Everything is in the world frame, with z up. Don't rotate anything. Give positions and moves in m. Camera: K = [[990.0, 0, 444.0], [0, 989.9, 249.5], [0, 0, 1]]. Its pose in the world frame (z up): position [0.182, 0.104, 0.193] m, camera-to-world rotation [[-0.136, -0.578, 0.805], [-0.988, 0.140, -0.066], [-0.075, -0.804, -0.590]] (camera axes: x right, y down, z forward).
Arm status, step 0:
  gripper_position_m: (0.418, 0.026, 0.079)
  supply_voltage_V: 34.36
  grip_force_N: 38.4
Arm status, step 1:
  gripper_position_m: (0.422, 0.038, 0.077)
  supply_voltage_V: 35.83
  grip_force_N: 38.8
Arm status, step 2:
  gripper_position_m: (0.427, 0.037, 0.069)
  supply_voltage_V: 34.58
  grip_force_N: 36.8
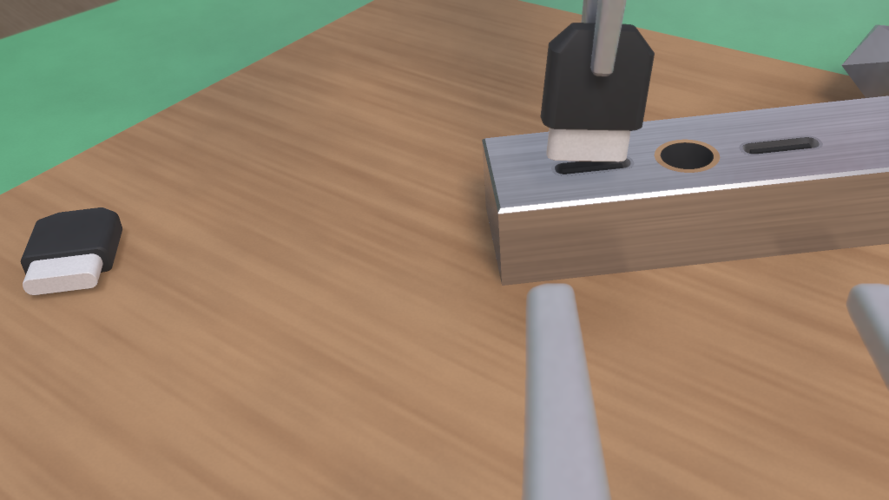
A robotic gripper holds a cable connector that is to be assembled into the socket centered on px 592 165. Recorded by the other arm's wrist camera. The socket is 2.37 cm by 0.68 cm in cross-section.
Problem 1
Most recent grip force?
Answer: 36.8 N

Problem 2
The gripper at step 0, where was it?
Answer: (0.418, 0.026, 0.079)

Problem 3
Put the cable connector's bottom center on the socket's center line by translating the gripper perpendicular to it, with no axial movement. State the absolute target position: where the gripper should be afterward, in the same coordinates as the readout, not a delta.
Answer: (0.442, 0.031, 0.069)

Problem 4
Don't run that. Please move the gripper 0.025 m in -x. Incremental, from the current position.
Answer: (-0.025, 0.000, 0.000)
